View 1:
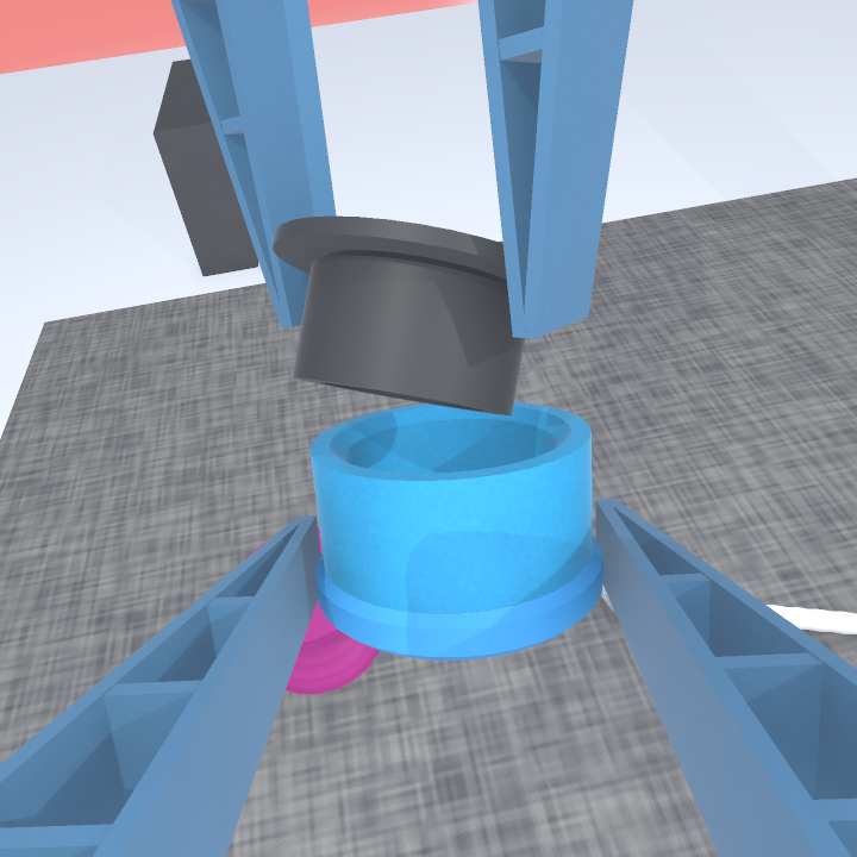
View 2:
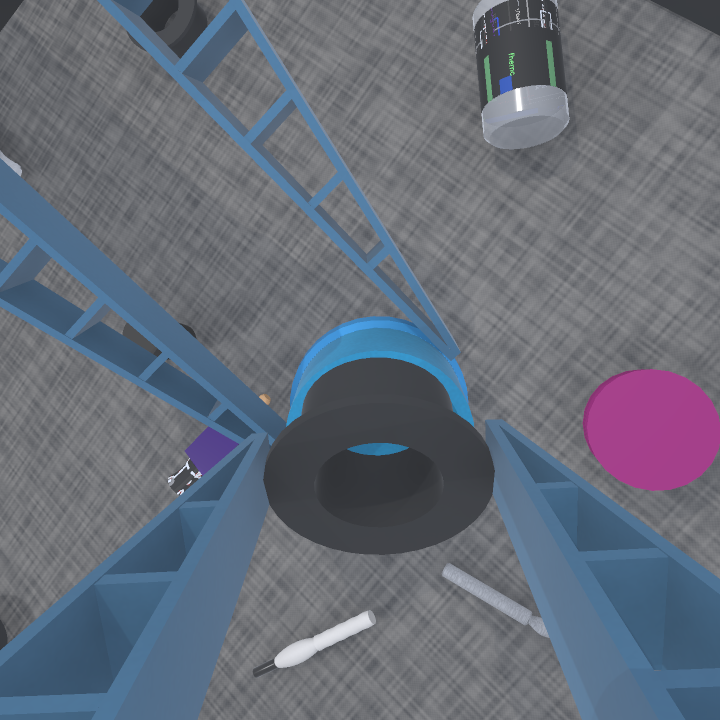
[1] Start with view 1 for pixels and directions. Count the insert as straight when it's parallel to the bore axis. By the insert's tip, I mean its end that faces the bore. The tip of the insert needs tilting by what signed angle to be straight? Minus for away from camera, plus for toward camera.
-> -15°
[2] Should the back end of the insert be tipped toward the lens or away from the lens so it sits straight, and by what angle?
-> Toward the lens, 15°
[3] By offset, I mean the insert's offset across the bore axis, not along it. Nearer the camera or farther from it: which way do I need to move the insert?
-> Farther from it.
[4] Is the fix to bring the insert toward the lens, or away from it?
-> Away from the lens, 6.7 mm.
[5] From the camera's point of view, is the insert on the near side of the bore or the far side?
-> The near side.
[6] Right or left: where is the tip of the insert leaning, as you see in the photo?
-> left
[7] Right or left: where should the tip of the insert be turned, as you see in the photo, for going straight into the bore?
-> right
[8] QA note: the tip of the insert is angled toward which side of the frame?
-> Left
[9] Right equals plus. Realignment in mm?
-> 6.1 mm
